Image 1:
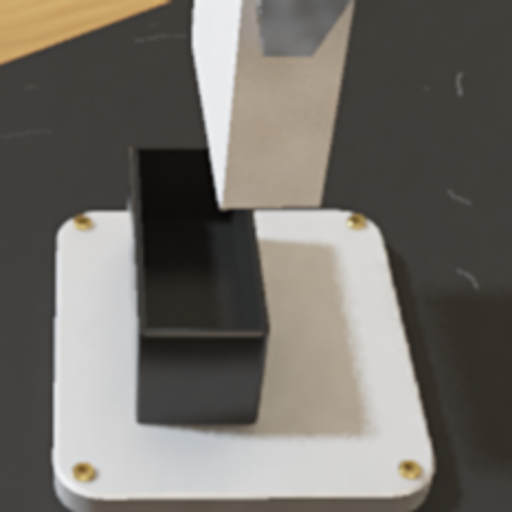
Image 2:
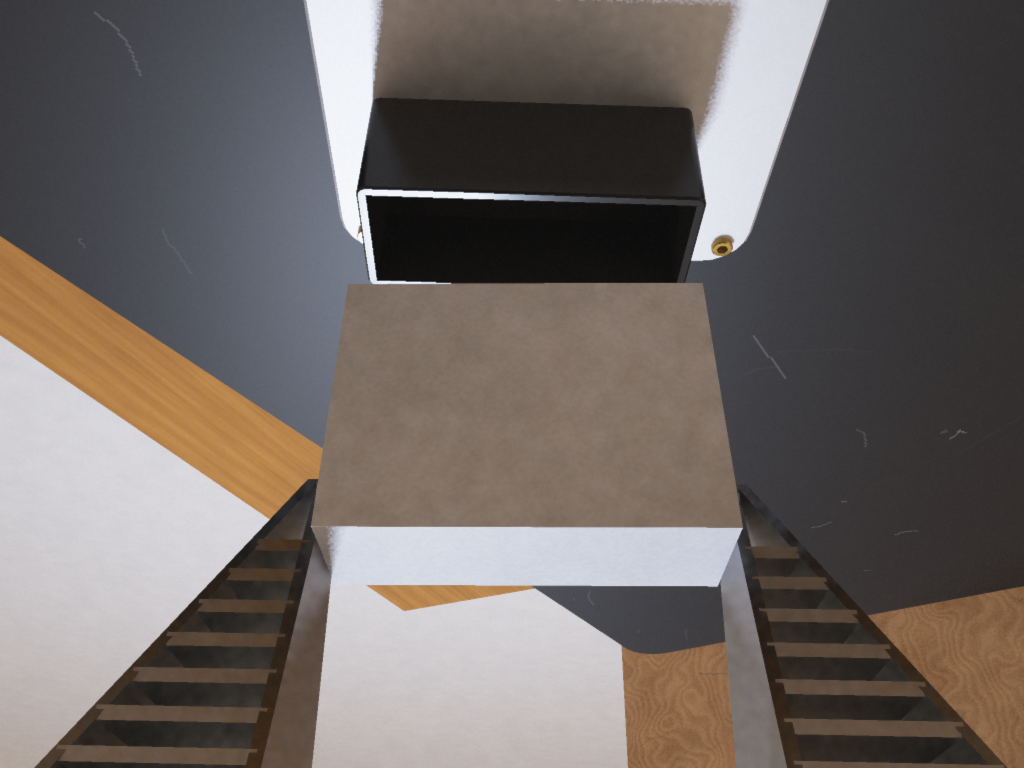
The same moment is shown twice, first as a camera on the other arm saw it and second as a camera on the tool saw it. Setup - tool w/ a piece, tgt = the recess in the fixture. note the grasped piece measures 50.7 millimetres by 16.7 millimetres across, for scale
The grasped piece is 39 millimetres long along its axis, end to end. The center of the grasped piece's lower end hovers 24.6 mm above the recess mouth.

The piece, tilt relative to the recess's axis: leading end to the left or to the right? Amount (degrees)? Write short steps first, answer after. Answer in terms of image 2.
Leading end at [524, 320]
30 mm back along its center line: [525, 495]
If it were straight, that would be at [521, 496]
The difference has a component of 3.4 px to the right
At about 7.64 px/mm, that's 3.4 / 7.64 = 0.4 mm
Its back end leans asin(0.4 / 30) = 1° that way, so its leading end points to the left
Answer: left, 1°
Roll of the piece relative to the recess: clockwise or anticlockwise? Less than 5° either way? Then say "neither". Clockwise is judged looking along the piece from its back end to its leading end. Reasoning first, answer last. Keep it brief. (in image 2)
Across its leading end, its midline runs from [356, 321] to [693, 320]
Matched to the recess, that would run from [355, 317] to [692, 324]
So it's rolled about 2° anticlockwise
Answer: neither
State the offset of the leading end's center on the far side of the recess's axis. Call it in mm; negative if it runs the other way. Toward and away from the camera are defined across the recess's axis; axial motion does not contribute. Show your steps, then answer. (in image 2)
Image 2: leading end at [524, 320], recess at [528, 245]
Image 1: leading end at [252, 118], recess at [195, 231]
Let g be the gap along the axis, d the offset away from image 2's camera, and s the offset to the right in image 2
s ≈ -0.5 mm
In image 2 it looks 11.3 mm out along the axis: 0.71 g + 0.7 d = 11.3
In image 1 it looks 8.7 mm across the axis (right is positive): -0.99 d + 0.13 s = 8.7
Solving: g = 24.6 mm, d = -8.9 mm
Answer: -8.9
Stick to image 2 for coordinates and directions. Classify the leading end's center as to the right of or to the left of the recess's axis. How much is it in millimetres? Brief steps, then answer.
Leading end at [524, 320], recess at [528, 245]
Gap along the axis ≈ 24.6 mm
Pushed straight in, it lands at [526, 207]
Its miss has a component of 2.7 px to the left
Scale that way ≈ 5.86 px/mm
Offset = 2.7 / 5.86 = 0.5 mm
Answer: left, 0.5 mm
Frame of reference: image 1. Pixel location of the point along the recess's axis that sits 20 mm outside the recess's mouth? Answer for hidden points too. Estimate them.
[201, 143]
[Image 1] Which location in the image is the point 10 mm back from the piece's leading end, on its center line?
[257, 69]
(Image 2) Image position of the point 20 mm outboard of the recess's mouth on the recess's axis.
[527, 334]
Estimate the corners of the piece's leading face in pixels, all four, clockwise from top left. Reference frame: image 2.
[348, 283], [702, 282], [685, 354], [364, 355]
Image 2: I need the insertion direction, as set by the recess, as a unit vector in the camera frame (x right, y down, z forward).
[0.03, -0.81, 0.59]
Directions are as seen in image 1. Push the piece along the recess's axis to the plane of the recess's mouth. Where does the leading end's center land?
[240, 229]
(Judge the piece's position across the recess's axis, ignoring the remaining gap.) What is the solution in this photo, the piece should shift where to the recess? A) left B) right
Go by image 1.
A
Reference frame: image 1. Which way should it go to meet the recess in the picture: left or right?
Left
